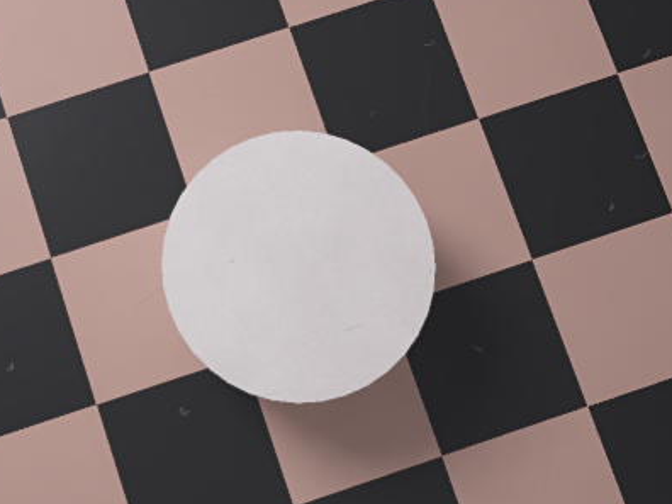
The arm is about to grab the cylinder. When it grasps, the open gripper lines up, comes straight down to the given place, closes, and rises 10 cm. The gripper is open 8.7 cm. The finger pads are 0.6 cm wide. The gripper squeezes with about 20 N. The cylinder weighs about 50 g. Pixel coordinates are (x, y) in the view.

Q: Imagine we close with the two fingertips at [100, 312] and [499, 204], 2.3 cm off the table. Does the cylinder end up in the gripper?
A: No.
